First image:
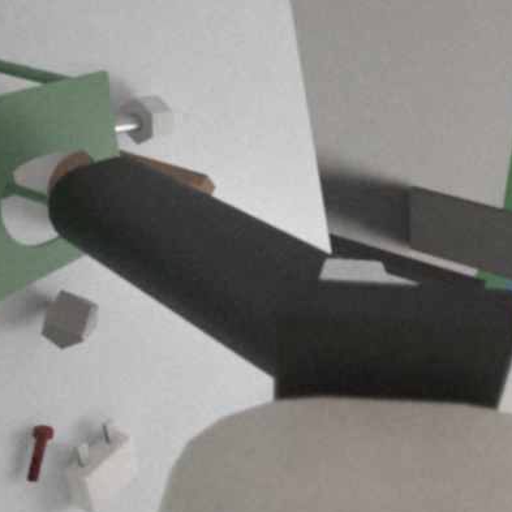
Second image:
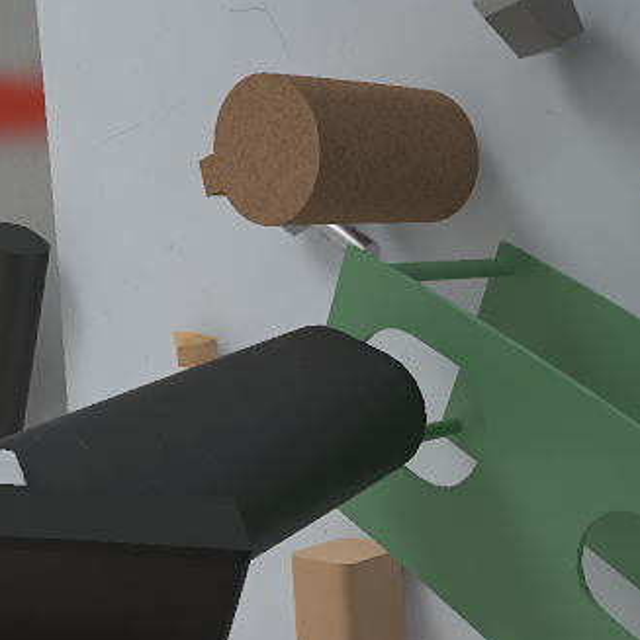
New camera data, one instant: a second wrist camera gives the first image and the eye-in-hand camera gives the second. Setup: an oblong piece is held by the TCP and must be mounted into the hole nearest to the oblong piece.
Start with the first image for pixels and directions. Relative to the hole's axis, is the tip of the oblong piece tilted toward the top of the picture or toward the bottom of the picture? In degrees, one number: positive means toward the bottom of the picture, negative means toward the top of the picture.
-8

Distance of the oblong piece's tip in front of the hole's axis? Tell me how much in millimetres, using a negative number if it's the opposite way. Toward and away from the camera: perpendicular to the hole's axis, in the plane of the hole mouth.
-6

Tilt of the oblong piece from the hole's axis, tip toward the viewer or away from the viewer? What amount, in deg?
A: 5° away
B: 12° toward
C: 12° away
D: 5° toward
C

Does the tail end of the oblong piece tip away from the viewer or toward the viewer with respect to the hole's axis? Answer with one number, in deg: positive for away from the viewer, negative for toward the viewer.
-12
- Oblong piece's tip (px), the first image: (104, 200)
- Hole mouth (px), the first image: (55, 197)
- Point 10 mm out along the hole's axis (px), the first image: (77, 204)
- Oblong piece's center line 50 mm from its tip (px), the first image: (195, 252)
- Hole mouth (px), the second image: (412, 407)
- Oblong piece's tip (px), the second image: (346, 398)
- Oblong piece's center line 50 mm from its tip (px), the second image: (214, 462)
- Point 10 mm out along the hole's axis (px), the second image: (384, 412)
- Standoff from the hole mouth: 15 mm
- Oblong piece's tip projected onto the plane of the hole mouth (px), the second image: (389, 390)
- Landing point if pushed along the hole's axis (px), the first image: (73, 190)

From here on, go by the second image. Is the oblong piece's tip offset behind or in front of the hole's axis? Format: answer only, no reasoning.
Behind

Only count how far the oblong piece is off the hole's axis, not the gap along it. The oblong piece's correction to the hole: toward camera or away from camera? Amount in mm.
Toward camera, 6 mm.
